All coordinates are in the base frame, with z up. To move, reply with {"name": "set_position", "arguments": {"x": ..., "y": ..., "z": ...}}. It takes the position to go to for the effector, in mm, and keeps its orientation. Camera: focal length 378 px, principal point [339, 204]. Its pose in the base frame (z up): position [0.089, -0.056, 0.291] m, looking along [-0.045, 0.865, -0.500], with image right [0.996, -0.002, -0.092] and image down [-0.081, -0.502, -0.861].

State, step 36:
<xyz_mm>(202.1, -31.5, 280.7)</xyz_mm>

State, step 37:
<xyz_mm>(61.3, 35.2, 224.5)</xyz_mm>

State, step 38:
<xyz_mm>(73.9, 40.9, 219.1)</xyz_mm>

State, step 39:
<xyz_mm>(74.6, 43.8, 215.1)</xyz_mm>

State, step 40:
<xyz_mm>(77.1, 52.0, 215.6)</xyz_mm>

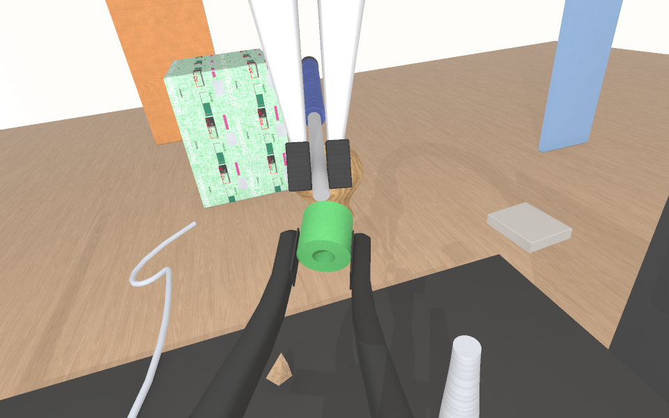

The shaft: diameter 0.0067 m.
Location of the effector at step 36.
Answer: (202.1, -31.5, 280.7)
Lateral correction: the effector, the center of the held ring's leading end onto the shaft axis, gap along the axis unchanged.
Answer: {"name": "set_position", "arguments": {"x": 75.4, "y": 51.9, "z": 215.5}}
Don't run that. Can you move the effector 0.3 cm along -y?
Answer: {"name": "set_position", "arguments": {"x": 77.1, "y": 49.0, "z": 215.6}}
